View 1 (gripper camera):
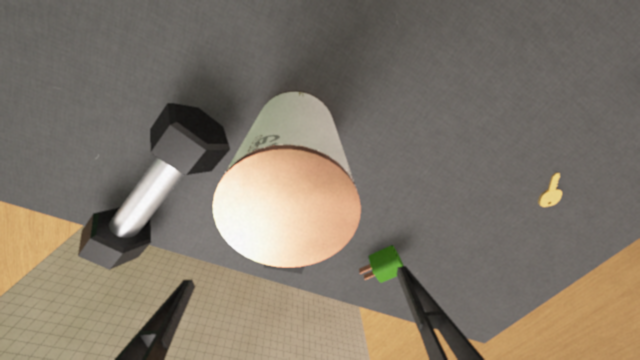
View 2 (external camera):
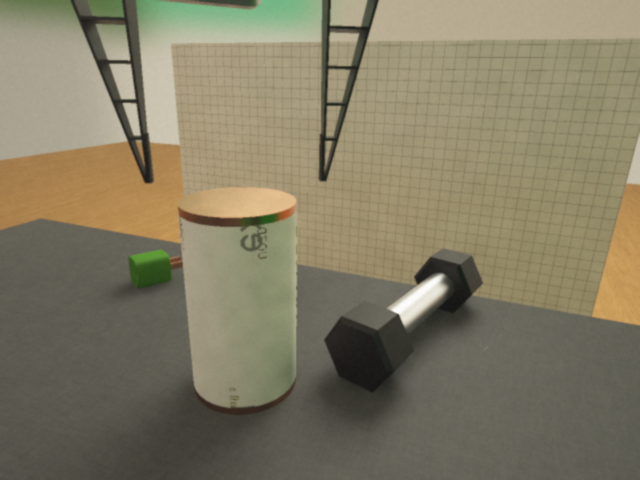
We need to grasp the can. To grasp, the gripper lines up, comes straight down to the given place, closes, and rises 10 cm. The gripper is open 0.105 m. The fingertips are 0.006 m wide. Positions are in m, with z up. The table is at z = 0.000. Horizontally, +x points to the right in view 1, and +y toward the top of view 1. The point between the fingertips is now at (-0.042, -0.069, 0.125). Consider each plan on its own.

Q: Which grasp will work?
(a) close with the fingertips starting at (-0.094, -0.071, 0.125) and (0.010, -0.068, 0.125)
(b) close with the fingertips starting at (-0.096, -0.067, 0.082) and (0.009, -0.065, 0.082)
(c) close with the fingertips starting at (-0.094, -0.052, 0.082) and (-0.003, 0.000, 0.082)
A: (c)

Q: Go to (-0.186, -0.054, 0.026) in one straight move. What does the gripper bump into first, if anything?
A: The can

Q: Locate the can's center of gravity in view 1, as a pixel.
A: (293, 159)
